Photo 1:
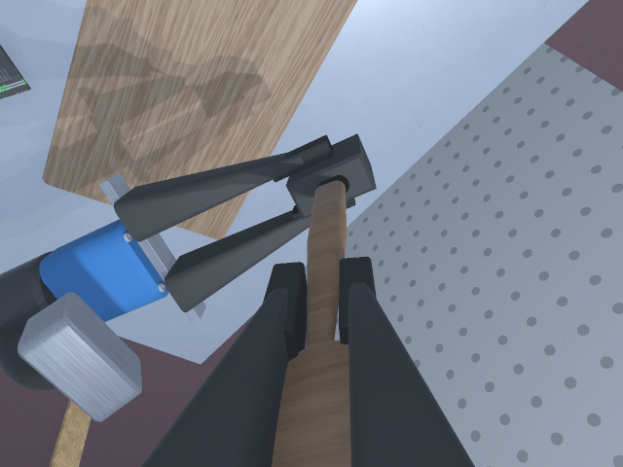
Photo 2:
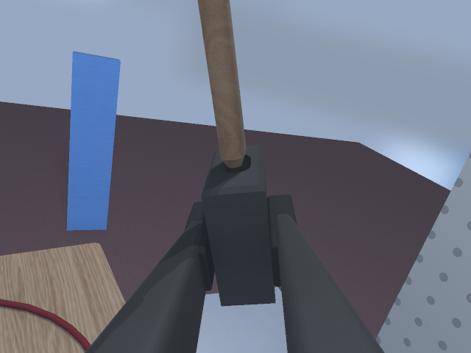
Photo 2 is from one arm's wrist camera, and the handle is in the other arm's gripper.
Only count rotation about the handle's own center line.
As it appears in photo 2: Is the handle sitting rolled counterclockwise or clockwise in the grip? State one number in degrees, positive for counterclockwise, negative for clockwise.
16
